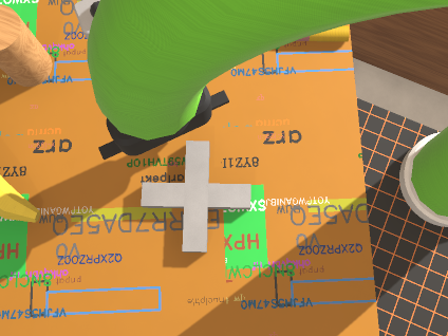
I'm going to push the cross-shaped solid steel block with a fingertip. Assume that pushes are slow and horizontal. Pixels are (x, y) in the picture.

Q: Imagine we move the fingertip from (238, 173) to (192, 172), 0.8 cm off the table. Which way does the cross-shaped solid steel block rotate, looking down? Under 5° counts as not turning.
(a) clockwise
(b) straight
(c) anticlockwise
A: c

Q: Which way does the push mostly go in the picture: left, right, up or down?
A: left
